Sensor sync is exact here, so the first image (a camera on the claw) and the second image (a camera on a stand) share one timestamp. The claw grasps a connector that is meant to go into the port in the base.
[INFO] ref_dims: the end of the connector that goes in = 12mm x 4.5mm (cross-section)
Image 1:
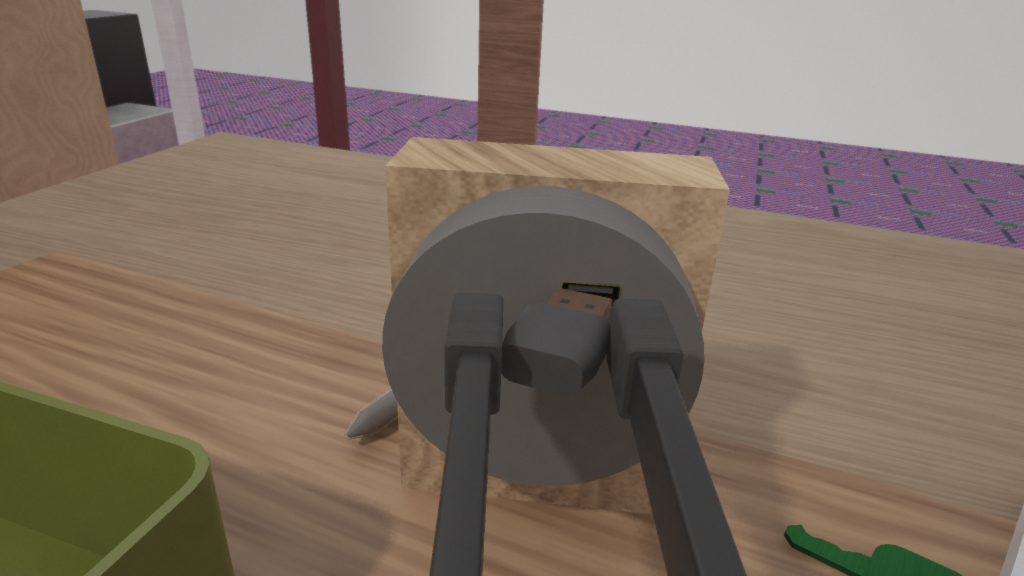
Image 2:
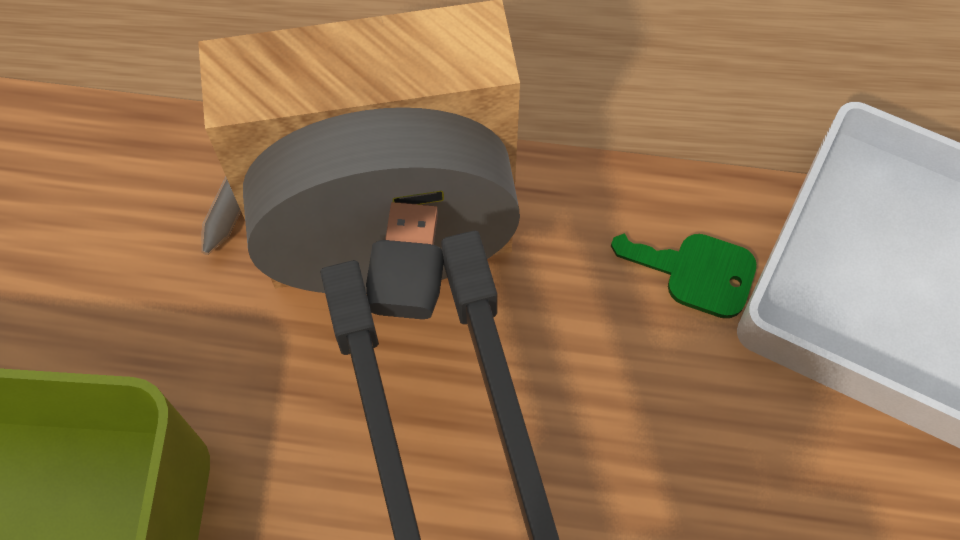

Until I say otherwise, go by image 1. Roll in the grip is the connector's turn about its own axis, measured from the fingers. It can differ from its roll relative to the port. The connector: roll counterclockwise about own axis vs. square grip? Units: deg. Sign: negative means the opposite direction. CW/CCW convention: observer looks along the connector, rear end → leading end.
0

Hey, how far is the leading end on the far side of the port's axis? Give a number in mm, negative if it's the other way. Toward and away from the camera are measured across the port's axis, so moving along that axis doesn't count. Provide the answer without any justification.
1.0

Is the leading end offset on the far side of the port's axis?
yes

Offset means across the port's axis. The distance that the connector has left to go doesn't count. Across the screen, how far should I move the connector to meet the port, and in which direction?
1.3 mm to the right

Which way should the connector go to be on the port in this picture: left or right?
right

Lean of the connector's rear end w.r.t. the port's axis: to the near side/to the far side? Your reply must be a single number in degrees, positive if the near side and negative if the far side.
2

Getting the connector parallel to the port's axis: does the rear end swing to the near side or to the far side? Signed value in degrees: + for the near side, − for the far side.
-2

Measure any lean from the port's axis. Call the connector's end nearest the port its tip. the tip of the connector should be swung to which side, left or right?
left

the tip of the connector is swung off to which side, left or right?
right
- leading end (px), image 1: [583, 301]
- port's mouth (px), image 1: [590, 294]
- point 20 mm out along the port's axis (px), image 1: [590, 342]
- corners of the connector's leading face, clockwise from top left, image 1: [558, 287], [612, 298], [610, 316], [556, 305]
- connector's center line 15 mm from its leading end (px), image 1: [563, 334]
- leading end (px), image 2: [414, 207]
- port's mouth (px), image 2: [418, 199]
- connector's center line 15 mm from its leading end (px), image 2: [407, 260]
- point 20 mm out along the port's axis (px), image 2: [429, 269]
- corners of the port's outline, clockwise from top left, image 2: [393, 198], [441, 191], [442, 200], [395, 207]
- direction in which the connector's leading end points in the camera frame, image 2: [0.10, -0.90, 0.42]
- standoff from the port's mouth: 1.7 mm
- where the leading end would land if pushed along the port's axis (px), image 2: [413, 201]
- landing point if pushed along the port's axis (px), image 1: [584, 298]
